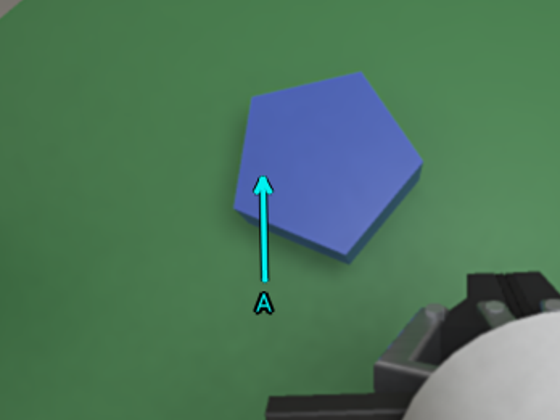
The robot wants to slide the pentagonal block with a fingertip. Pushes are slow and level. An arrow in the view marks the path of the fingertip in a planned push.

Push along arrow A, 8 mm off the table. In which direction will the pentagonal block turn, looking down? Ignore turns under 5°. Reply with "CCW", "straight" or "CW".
CW
